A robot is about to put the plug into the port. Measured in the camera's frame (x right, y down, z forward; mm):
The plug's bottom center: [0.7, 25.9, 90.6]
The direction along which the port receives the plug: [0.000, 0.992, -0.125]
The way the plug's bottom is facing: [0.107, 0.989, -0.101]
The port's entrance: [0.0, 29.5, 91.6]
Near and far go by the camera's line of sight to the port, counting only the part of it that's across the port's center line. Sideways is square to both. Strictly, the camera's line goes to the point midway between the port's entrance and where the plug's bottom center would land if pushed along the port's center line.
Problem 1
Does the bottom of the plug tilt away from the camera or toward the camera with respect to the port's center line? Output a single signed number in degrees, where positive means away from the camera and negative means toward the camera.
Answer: 1
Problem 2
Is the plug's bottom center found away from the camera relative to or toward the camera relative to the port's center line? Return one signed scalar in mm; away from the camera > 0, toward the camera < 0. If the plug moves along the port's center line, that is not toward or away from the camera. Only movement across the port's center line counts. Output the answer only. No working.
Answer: -1.4
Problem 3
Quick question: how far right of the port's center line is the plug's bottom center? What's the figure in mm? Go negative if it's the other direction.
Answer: 0.7
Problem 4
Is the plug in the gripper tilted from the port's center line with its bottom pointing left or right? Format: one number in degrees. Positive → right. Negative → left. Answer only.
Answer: 6
